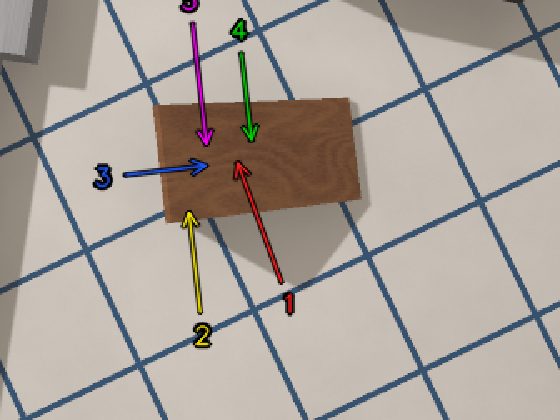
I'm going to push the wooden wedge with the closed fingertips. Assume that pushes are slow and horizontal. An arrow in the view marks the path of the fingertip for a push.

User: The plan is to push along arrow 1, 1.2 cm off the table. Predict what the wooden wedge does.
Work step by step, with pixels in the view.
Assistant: The push goes from [281, 282] to [237, 163].
In the view, it goes mostly up.
The center of mass is at [236, 160].
The push's line passes through the center of mass.
Pushing up, through the center of mass, slides it with almost no turn.
Answer: It slides along with almost no turn.
